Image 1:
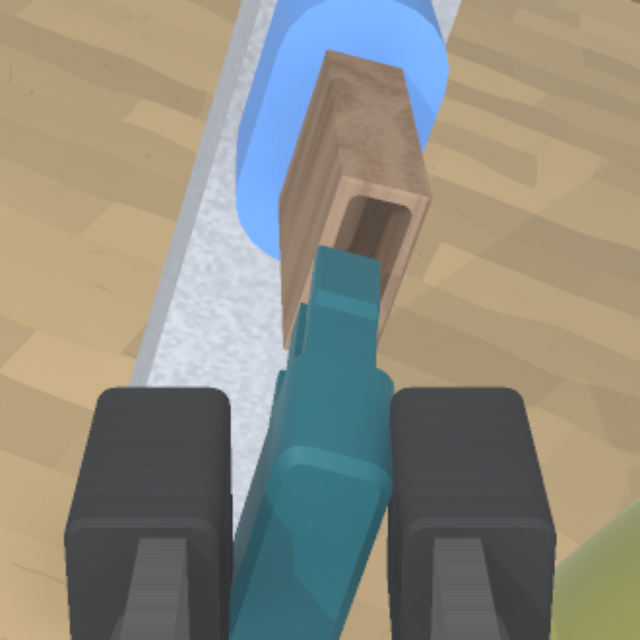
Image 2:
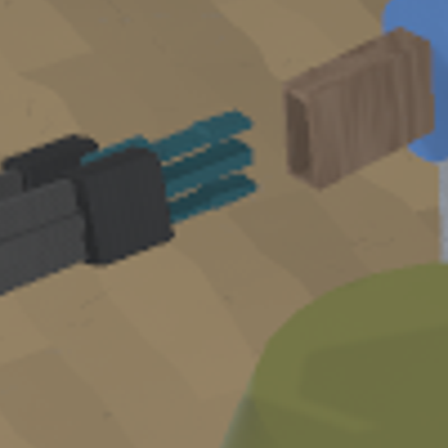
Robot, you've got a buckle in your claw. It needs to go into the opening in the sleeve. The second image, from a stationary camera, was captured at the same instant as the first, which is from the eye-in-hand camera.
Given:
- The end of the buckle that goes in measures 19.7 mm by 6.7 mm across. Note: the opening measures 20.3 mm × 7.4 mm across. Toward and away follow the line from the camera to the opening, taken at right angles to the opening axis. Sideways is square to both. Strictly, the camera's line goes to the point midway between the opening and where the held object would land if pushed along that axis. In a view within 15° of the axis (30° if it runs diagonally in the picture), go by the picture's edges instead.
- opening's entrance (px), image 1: [356, 276]
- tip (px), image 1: [327, 323]
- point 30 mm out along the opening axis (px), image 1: [376, 442]
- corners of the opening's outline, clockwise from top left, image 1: [351, 192], [415, 208], [360, 356], [300, 342]
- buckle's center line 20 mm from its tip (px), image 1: [315, 434]
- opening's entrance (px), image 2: [298, 137]
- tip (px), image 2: [246, 150]
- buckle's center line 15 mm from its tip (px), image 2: [189, 172]
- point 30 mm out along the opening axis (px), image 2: [194, 189]
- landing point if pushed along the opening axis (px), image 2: [286, 130]
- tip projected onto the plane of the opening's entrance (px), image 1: [322, 266]
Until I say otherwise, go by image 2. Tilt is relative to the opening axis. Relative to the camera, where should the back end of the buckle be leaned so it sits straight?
Toward the camera
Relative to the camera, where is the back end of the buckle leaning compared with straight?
Away from the camera
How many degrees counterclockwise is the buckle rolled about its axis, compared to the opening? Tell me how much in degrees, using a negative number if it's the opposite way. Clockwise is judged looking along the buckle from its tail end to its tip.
1
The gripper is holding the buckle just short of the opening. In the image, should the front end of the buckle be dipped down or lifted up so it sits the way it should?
up
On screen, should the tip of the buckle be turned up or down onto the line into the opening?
up
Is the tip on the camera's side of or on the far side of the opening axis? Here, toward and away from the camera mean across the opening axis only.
far side
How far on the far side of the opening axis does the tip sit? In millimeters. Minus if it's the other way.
3.1
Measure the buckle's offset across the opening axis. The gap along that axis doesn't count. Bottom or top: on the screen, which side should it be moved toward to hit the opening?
bottom
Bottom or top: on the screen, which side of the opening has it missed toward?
top
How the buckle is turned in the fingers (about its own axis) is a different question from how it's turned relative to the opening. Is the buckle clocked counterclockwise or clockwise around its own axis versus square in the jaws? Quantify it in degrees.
15 deg clockwise
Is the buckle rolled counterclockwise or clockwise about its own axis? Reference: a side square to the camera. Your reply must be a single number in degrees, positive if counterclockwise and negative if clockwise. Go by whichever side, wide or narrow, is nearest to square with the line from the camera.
-33
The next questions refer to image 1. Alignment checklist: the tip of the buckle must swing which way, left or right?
left
